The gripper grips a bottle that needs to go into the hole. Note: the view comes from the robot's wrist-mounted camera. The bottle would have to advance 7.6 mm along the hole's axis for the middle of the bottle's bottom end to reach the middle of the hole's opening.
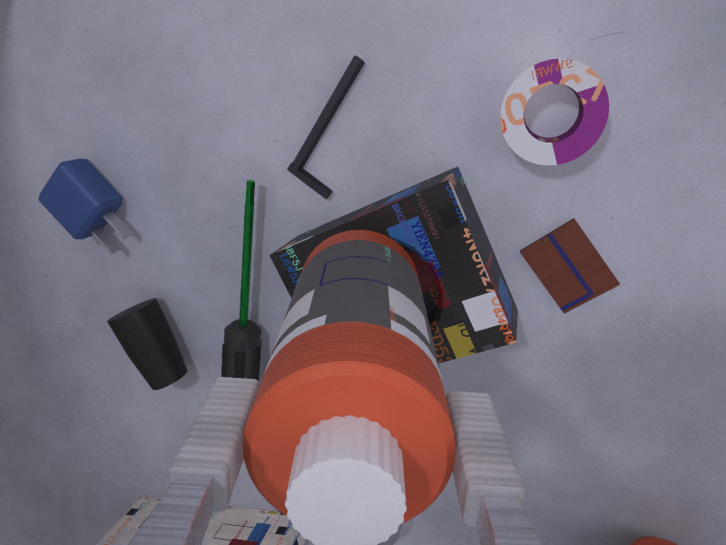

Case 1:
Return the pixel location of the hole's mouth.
x=378, y=296

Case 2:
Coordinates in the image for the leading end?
x=359, y=284

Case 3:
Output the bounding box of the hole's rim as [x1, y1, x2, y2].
[323, 239, 437, 349]

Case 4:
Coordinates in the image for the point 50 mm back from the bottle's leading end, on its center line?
x=355, y=351

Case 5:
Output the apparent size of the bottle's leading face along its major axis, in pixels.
106 px

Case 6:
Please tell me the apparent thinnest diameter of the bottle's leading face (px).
98 px

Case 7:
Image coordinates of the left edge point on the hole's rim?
x=322, y=290

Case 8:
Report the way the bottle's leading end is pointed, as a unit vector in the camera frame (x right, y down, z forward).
[0.02, -0.35, 0.93]

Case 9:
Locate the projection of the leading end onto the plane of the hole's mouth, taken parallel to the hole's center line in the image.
x=365, y=277

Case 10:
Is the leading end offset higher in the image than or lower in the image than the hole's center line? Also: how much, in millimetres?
Higher, 7 mm

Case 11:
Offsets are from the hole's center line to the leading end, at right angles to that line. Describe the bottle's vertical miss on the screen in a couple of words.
Too far up

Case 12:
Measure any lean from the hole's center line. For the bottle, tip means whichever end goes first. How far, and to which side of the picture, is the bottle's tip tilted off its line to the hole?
16° to the left
